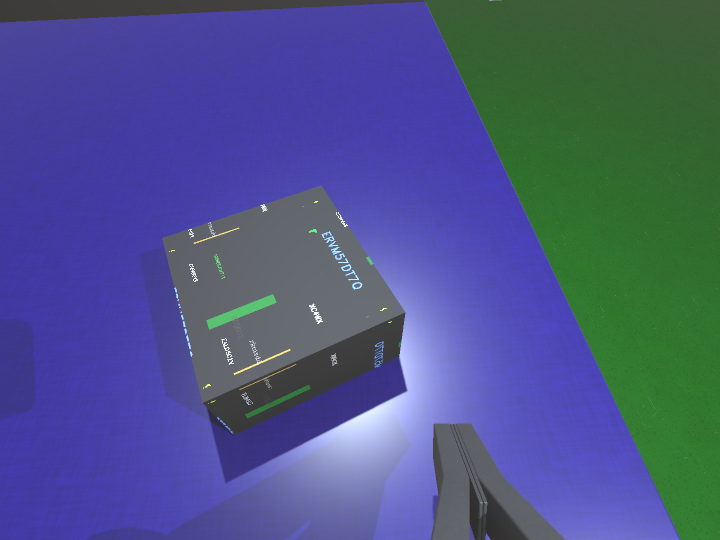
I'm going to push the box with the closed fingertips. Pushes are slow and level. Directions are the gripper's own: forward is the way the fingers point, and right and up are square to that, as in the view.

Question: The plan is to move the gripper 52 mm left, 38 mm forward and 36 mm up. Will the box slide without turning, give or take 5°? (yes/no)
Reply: yes

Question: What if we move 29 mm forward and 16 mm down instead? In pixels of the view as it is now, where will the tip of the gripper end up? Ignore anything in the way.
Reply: (437, 435)
